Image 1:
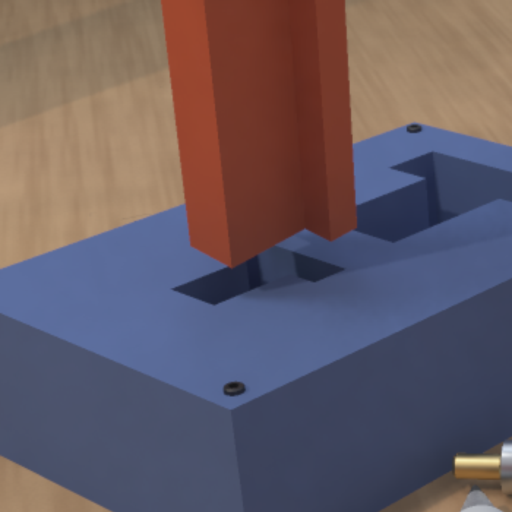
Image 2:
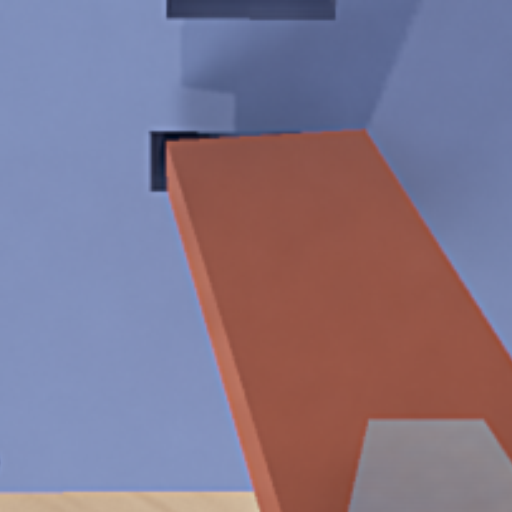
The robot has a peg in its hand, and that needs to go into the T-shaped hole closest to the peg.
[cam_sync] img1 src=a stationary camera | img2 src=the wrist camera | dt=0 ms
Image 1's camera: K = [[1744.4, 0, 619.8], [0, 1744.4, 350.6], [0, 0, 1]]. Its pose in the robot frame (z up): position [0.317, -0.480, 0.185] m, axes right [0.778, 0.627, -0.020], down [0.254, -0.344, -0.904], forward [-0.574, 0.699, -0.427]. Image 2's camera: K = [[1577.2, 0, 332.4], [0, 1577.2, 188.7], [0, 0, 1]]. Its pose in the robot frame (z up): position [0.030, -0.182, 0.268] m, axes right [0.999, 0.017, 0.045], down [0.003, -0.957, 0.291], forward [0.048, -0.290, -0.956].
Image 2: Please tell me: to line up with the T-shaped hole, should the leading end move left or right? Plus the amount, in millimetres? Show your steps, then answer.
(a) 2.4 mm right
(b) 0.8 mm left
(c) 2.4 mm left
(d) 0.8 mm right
Leading end at (267, 227), T-shaped hole at (251, 228)
Gap along the axis ≈ 10.0 mm
Pushed straight in, it lands at (266, 206)
Its miss has a component of 15.9 px right
Scale that way ≈ 6.53 px/mm
Offset = 15.9 / 6.53 = 2.4 mm
Final answer: c
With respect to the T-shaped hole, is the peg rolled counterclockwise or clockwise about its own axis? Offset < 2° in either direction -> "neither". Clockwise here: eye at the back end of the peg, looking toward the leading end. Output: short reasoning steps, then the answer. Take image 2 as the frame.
Across its leading end, its midline runs from (168, 234) to (363, 220)
Matched to the T-shaped hole, that would run from (168, 232) to (363, 221)
So it's rolled about 1° counterclockwise
Final answer: neither
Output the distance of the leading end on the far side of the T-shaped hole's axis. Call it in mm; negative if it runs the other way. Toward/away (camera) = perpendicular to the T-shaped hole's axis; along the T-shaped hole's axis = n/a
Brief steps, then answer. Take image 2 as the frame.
Image 2: leading end at (267, 227), T-shaped hole at (251, 228)
Image 1: leading end at (262, 230), T-shaped hole at (247, 274)
Let g be the gap along the axis, d the offset away from image 2's camera, and s the offset to the right in image 2
s ≈ 2.4 mm
In image 2 it looks -0.2 mm out along the axis: 0.31 g + 0.95 d - 0.02 s = -0.2
In image 1 it looks 9.3 mm out along the axis: 0.93 g - 0.23 d - 0.3 s = 9.3
Solving: g = 9.9 mm, d = -3.4 mm
Final answer: -3.4
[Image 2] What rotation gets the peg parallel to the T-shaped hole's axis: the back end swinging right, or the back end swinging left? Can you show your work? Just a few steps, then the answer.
Leading end at (267, 227)
50 mm back along its center line: (338, 398)
If it were straight, that would be at (269, 361)
The difference has a component of 69.3 px right
At about 8.5 px/mm, that's 69.3 / 8.5 = 8.2 mm
Its back end leans asin(8.2 / 50) = 9° that way, so its leading end points left
Final answer: left
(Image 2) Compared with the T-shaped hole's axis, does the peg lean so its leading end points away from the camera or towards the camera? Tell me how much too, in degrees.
towards, 6°
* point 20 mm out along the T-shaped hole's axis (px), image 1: (237, 189)
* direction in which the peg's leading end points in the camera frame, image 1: [-0.04, 0.81, 0.59]
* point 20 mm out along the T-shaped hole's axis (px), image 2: (250, 272)
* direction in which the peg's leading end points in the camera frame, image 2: [-0.21, -0.39, 0.90]
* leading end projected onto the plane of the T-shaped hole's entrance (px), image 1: (266, 272)
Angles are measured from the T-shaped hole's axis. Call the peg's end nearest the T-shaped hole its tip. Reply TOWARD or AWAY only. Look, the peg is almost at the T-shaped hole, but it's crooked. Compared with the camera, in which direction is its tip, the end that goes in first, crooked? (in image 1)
AWAY
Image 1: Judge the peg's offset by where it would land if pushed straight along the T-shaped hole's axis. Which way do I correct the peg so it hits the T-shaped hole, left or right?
left
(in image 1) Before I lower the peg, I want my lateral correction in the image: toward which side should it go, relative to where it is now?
The left.
